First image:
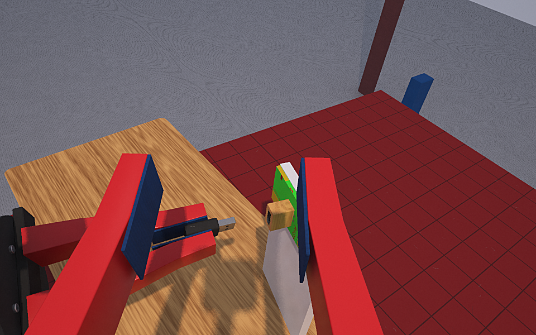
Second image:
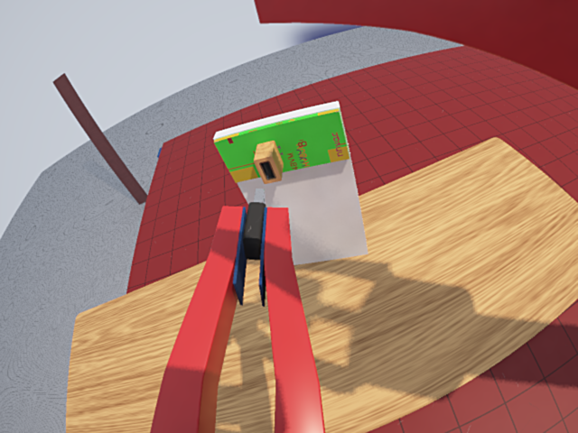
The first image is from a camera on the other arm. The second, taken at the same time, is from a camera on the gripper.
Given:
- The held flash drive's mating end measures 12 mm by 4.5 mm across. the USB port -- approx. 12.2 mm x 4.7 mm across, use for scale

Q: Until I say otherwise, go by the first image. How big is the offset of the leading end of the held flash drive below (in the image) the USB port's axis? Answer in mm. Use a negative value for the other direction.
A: -2
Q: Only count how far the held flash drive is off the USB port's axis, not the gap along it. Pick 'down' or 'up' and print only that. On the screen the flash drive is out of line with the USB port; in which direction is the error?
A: up
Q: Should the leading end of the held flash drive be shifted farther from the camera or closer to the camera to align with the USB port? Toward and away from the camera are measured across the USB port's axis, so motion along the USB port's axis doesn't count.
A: farther
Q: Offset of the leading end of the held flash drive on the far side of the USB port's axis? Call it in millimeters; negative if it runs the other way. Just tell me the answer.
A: -3
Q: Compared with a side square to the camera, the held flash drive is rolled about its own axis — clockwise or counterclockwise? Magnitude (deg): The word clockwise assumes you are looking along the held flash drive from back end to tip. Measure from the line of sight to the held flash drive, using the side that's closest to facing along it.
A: 19° counterclockwise
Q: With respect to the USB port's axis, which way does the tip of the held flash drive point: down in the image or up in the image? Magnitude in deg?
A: 0°
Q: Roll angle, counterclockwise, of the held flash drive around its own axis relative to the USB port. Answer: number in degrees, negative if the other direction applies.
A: -18
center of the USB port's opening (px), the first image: [268, 217]
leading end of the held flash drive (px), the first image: [233, 222]
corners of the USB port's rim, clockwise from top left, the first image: [268, 209], [270, 214], [269, 225], [266, 220]
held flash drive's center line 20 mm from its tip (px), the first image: [205, 229]
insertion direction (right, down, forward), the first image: [0.92, -0.18, 0.34]
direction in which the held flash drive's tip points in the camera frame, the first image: [0.92, -0.18, 0.34]
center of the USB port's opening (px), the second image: [267, 170]
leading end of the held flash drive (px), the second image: [260, 197]
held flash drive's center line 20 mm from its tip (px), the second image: [256, 226]
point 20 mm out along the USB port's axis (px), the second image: [264, 193]
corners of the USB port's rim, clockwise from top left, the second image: [260, 163], [268, 161], [275, 177], [267, 179]
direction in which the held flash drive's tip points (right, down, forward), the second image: [0.04, -0.73, 0.68]
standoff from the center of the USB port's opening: 27 mm
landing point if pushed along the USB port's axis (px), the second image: [265, 165]
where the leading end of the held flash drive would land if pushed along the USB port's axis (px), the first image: [269, 214]
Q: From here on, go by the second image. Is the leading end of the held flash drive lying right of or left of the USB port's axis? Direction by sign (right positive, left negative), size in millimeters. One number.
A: -2
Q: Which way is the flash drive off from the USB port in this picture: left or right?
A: left
